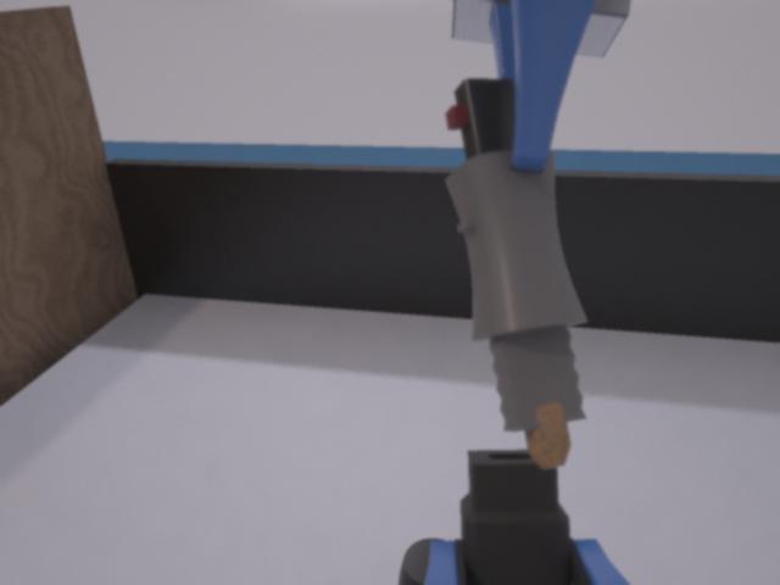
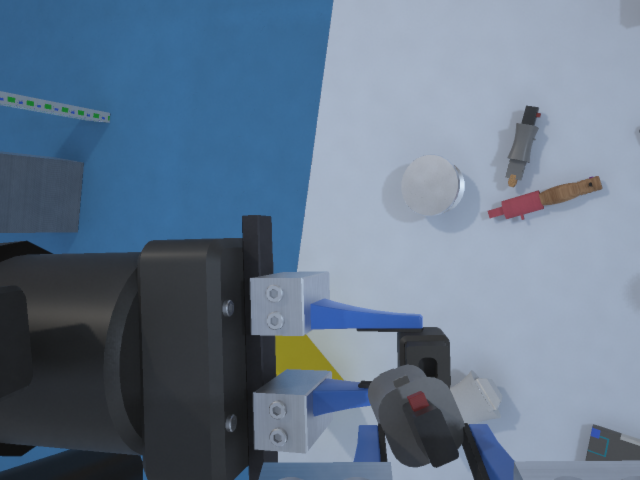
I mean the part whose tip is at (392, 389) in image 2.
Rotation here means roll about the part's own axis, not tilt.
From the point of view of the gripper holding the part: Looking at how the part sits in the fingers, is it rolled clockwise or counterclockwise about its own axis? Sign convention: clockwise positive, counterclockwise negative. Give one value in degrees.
-21.2
